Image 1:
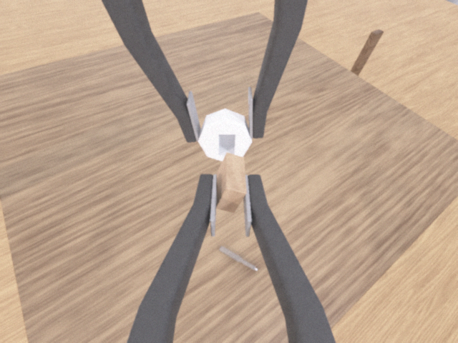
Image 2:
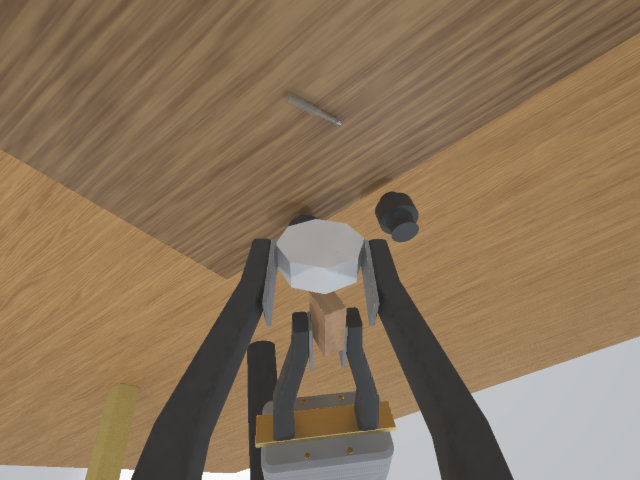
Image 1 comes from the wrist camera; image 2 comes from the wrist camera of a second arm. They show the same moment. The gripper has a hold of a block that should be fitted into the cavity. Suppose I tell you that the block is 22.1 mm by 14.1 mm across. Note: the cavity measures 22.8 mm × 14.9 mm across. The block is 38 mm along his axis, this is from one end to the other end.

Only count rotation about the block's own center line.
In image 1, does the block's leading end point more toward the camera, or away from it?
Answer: Away
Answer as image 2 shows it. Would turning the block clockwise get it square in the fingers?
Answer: Yes
